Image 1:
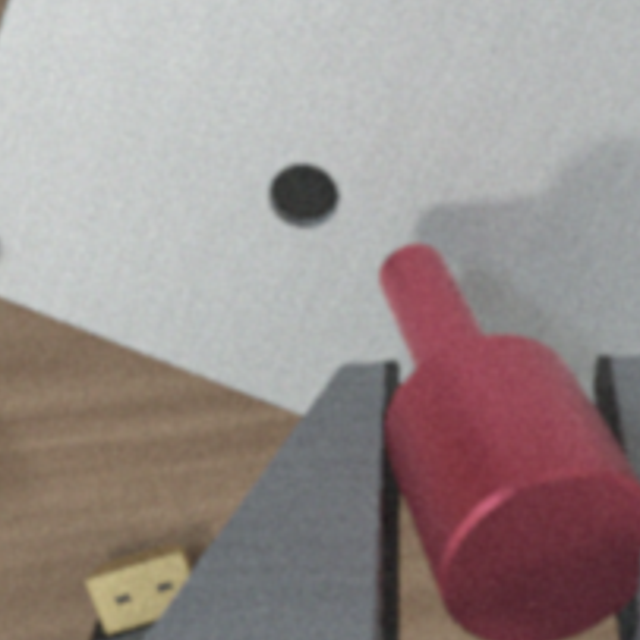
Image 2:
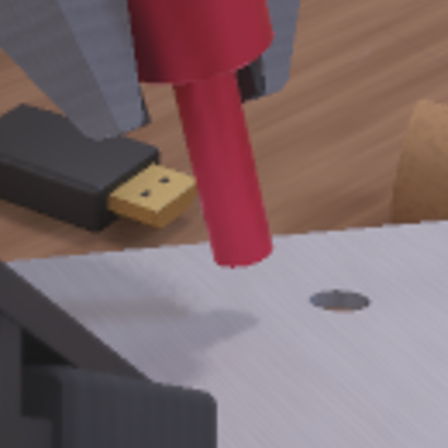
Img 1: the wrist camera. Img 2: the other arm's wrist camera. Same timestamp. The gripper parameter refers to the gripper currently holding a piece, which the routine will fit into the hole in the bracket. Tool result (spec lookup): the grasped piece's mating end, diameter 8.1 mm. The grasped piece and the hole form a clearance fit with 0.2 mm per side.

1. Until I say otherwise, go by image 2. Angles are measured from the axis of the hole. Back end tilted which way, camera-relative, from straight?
Toward the camera.

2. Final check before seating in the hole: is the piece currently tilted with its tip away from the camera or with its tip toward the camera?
It is tilted with its tip 8° away from the camera.

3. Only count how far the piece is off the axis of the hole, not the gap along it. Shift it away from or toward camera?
Away

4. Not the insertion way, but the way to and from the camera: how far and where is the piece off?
5.4 mm too close to the camera

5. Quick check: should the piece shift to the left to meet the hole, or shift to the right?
It should shift to the right.

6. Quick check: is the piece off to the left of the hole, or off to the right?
It's off to the left.

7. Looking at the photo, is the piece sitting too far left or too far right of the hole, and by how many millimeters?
Too far left, 13.2 mm

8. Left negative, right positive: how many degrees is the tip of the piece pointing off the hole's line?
13°
